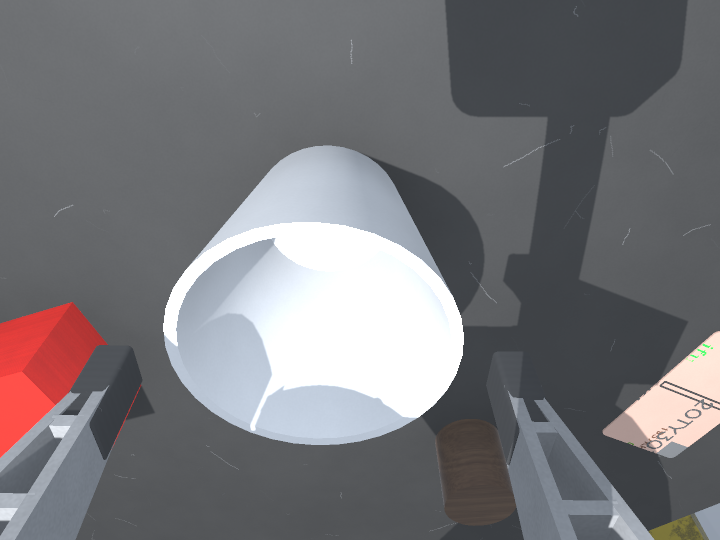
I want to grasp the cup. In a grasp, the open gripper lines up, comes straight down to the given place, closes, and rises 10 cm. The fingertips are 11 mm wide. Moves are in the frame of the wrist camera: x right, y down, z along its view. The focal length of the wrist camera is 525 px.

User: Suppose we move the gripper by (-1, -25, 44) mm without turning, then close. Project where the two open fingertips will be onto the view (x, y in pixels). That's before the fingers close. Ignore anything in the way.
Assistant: (188, 269) and (454, 274)

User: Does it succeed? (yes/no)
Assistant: yes
